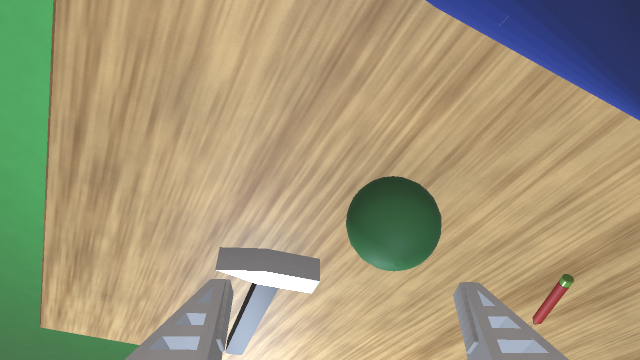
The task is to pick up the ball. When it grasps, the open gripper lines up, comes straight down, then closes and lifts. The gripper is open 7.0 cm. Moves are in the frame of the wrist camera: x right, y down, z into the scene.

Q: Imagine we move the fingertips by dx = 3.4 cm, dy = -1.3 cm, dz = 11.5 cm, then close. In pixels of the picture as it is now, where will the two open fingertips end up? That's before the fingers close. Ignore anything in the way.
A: [332, 214] and [450, 216]

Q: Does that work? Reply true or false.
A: false

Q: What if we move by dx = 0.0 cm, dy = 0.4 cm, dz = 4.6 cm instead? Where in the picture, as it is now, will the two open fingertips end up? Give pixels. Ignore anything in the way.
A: [255, 267] and [420, 269]

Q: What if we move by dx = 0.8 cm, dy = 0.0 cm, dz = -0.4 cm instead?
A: [256, 289] and [487, 292]

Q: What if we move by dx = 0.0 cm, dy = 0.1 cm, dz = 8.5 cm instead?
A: [266, 246] and [402, 248]
